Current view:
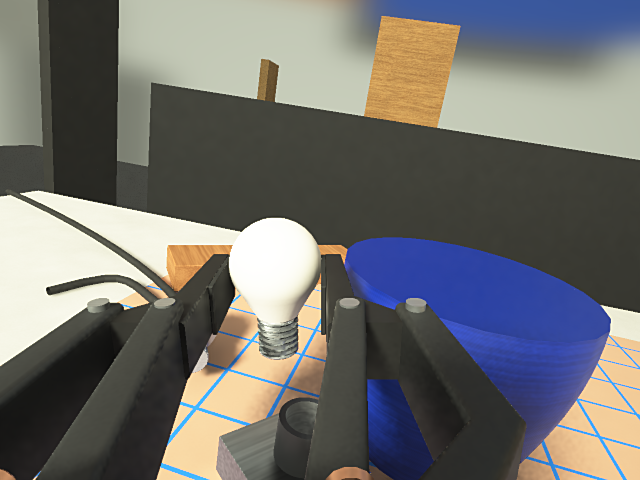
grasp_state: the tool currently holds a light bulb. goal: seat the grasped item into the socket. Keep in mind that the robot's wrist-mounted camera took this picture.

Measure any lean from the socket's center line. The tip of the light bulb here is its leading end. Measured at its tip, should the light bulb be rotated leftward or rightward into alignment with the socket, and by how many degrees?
Leftward, 9°
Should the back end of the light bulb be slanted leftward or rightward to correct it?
It should be slanted rightward.
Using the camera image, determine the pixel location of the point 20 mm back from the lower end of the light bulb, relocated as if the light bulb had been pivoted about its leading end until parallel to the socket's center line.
(286, 296)
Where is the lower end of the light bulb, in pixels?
(278, 349)
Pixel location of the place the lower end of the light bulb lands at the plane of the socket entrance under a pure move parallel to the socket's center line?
(273, 388)
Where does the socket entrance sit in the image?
(308, 417)
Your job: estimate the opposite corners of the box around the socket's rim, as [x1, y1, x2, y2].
[285, 401, 331, 434]
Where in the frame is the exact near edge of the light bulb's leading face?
(276, 360)
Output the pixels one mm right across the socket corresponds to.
3.0
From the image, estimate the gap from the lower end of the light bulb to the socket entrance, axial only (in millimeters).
15.9
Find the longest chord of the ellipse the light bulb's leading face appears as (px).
39
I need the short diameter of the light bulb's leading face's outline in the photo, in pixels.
21
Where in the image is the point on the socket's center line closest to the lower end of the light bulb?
(315, 375)
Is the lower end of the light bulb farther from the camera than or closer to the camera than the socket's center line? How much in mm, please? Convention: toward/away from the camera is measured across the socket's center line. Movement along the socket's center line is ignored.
11.8 mm farther
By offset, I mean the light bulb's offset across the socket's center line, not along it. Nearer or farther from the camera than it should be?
farther
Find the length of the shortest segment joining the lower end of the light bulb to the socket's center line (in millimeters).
17.9
